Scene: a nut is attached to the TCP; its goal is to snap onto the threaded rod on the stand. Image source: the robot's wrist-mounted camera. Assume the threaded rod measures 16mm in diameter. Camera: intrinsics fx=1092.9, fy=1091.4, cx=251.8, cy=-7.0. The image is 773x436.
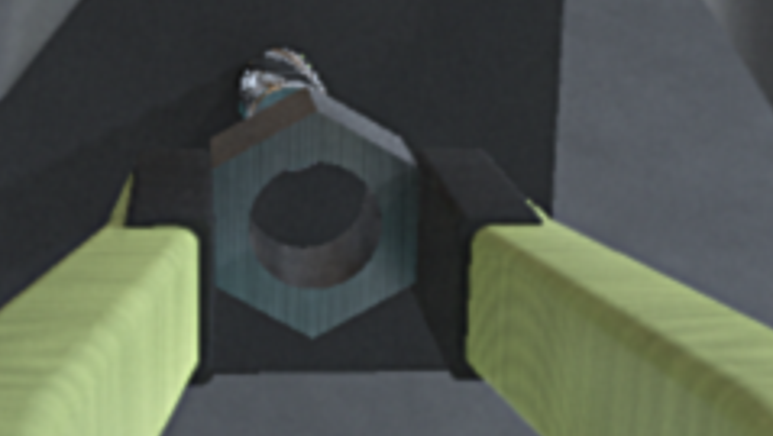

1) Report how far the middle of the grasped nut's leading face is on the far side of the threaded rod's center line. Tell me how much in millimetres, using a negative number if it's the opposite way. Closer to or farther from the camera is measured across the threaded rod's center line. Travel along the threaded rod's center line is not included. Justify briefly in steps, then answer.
Leading end at (304, 190), threaded rod at (291, 127)
Gap along the axis ≈ 37.0 mm
Pushed straight on, it lands at (283, 117)
Its miss has a component of 12.1 px nearer to the camera
Scale that way ≈ 5.68 px/mm
Offset = 12.1 / 5.68 = 2.1 mm
So: -2.1

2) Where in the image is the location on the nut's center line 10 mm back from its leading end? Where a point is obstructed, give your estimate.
(312, 216)

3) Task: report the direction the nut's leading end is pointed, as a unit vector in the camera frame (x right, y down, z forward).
[-0.05, -0.15, 0.99]

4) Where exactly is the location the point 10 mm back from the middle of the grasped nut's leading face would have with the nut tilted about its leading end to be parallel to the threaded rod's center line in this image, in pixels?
(312, 216)
